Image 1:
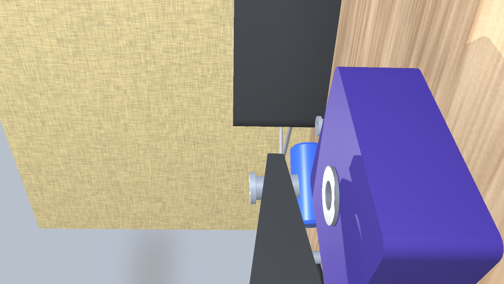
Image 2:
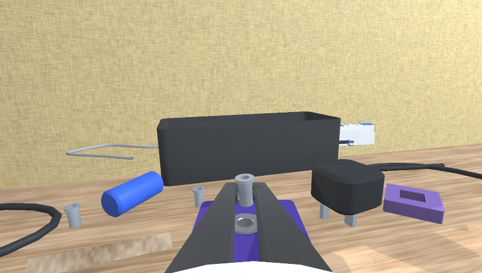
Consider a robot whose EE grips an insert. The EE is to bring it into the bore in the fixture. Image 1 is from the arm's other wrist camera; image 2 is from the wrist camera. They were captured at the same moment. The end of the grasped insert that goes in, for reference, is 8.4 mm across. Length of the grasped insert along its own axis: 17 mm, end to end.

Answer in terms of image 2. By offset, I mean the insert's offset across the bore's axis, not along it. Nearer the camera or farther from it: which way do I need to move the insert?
Nearer the camera.

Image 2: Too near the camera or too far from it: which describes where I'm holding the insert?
Too far from it.

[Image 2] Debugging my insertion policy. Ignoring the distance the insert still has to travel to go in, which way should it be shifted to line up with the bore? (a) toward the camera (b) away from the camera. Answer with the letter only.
a
